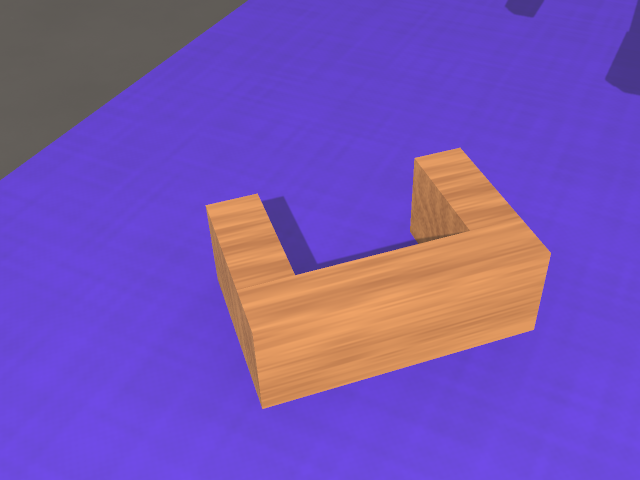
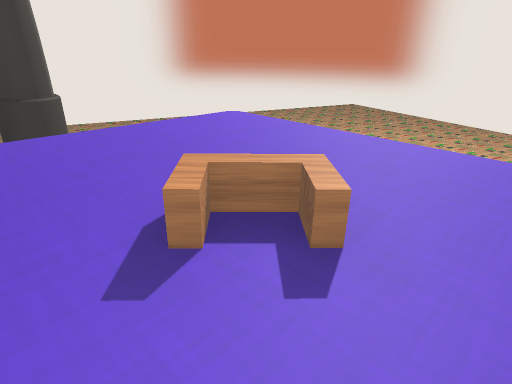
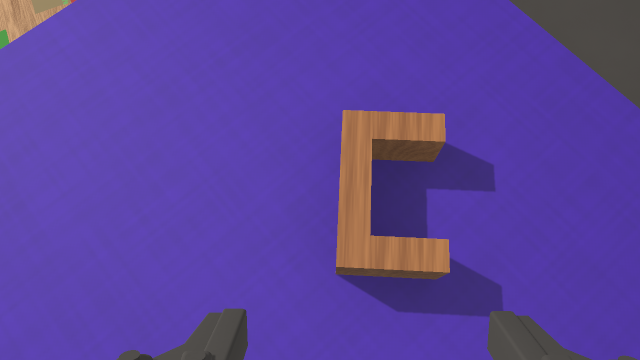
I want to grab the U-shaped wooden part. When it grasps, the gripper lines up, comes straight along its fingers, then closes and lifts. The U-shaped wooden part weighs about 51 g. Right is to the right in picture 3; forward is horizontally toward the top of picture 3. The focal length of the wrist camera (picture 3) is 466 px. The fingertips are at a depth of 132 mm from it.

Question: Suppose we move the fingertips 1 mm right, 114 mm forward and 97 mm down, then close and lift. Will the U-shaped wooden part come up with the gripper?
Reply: No

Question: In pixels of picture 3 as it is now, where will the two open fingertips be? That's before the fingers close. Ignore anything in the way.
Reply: (289, 115) and (411, 115)

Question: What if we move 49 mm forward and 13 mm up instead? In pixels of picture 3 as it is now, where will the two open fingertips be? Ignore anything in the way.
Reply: (248, 152) and (483, 152)

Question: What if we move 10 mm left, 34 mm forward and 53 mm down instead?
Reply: (249, 243) and (413, 244)

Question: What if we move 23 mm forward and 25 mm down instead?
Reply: (262, 259) and (457, 260)

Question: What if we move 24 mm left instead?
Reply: (163, 328) and (401, 330)

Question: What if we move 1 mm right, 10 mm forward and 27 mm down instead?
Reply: (264, 296) and (462, 298)

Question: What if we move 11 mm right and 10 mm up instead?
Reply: (283, 327) and (543, 330)

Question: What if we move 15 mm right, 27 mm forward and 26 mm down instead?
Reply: (305, 250) and (498, 251)
